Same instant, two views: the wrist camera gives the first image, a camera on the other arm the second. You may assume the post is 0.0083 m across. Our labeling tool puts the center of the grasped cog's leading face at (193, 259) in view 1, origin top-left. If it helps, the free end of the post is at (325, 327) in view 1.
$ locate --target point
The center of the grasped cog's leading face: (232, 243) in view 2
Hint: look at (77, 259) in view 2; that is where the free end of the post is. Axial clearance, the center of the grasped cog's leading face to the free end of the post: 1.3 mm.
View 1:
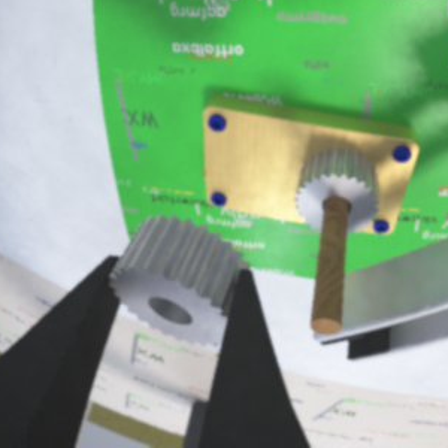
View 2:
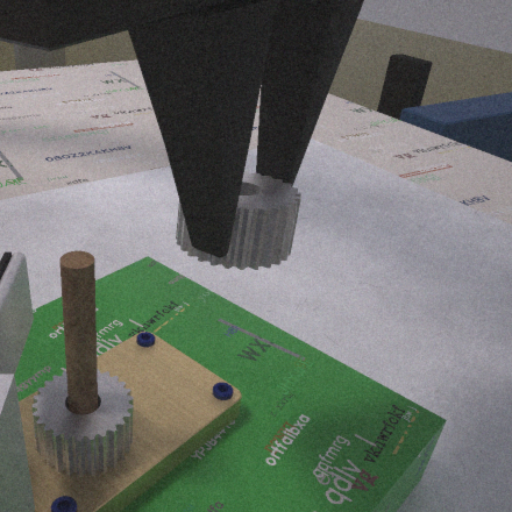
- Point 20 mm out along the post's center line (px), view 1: (320, 396)
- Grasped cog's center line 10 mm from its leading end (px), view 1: (177, 294)
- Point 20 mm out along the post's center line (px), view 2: (74, 181)
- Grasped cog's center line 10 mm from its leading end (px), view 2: (238, 206)
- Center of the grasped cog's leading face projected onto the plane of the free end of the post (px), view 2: (232, 248)
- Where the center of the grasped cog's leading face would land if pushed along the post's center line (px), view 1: (195, 255)
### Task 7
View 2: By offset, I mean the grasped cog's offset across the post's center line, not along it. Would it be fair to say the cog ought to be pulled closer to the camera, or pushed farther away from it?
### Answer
pulled
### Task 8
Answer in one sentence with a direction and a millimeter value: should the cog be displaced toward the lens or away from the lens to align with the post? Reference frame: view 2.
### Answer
It should be displaced 8.6 mm toward the lens.
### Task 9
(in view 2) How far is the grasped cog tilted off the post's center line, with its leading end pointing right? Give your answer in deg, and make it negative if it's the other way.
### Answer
-1
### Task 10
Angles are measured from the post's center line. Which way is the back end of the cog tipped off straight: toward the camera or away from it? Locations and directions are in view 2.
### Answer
The back end is tipped away from the camera.
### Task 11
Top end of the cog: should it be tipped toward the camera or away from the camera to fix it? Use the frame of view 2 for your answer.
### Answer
toward
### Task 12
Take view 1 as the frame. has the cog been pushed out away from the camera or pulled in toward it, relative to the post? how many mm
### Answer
pulled in toward the camera, 17.8 mm
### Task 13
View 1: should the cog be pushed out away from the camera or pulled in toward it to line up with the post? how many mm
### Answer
pushed out away from the camera, 17.8 mm
